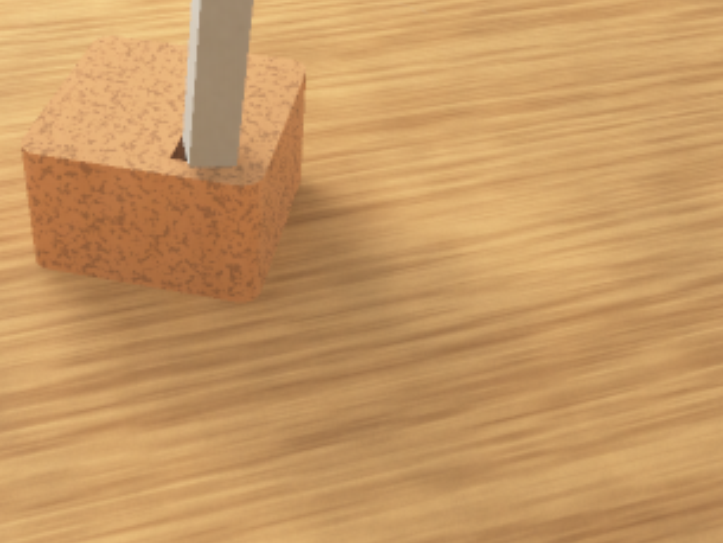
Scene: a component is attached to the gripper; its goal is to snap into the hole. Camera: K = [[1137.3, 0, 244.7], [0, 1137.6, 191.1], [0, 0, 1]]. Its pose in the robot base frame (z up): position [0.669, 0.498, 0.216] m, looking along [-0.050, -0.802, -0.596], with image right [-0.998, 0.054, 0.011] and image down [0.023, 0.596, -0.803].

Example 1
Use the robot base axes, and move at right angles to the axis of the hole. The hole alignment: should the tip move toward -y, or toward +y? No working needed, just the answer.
-y

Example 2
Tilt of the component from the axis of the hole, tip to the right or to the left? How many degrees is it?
Left, 4°

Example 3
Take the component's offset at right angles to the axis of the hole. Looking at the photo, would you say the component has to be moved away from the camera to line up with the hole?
Yes

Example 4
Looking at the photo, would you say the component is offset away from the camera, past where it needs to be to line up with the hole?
No

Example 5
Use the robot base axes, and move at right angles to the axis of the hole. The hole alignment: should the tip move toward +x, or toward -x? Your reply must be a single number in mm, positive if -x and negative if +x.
-2.4

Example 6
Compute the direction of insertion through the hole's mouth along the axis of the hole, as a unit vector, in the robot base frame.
[0.00, 0.00, -1.00]

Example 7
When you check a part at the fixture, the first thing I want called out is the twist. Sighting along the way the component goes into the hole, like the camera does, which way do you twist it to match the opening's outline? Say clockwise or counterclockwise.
clockwise

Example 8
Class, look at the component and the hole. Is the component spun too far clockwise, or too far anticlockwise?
anticlockwise

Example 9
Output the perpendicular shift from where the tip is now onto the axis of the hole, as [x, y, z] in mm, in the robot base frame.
[2.4, -3.8, 0.0]

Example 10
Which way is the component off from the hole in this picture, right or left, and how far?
Right, 2.5 mm

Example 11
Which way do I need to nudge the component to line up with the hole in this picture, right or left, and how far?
Left, 2.5 mm

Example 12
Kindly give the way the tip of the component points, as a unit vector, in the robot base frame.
[0.07, -0.01, -1.00]

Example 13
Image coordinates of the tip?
(209, 154)

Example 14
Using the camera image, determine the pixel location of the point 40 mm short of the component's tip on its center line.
(220, 22)

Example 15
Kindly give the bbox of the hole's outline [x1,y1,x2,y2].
[169, 132, 229, 165]

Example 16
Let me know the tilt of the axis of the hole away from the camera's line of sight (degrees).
56°

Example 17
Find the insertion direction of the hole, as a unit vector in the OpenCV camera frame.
[-0.01, 0.80, 0.60]

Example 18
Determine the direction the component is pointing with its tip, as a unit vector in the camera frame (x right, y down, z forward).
[-0.09, 0.80, 0.59]

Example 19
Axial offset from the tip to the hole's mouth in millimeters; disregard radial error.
0.7 mm

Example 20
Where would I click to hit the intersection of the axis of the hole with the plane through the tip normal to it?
(199, 146)

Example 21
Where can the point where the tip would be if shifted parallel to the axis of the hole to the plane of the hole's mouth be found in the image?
(209, 156)
